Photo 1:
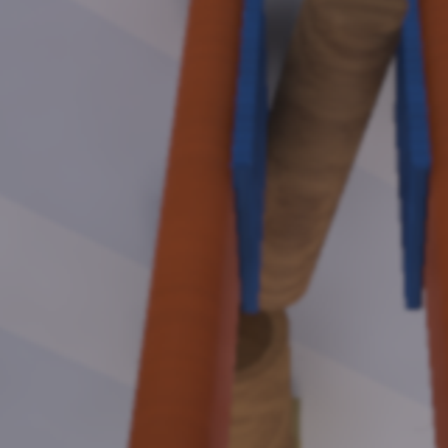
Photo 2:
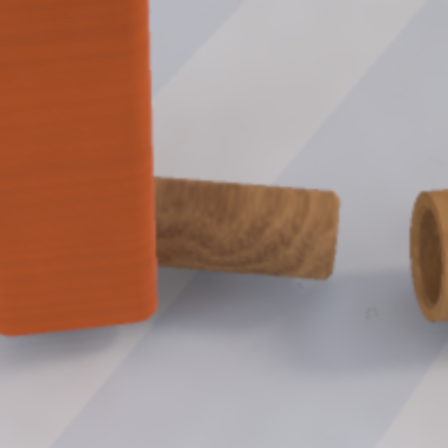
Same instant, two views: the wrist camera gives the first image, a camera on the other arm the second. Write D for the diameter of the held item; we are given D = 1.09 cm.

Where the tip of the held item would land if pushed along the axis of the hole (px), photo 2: (417, 228)
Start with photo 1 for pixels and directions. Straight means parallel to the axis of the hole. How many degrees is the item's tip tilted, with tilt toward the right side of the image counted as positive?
-14°
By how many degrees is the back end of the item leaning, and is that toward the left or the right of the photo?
14°, toward the right.
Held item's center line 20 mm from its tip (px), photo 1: (302, 165)
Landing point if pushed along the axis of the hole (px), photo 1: (267, 328)
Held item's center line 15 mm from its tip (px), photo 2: (213, 226)
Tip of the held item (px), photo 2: (335, 236)
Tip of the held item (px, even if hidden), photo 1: (265, 276)
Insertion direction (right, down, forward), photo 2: [0.99, -0.11, 0.10]
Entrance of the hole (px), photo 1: (227, 330)
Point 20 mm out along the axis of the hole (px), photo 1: (219, 225)
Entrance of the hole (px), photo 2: (427, 257)
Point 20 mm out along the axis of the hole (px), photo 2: (264, 273)
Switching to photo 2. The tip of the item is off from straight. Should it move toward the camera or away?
away
